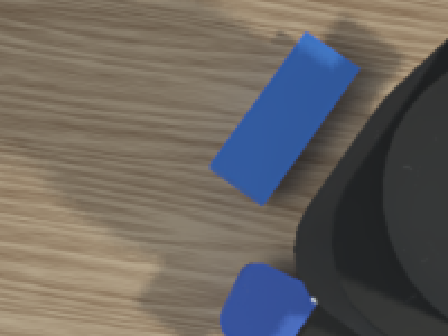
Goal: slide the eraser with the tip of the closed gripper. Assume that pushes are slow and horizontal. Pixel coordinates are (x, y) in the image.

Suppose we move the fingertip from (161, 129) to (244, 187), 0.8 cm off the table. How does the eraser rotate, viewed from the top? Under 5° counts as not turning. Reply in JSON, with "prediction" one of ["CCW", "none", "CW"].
{"prediction": "CCW"}
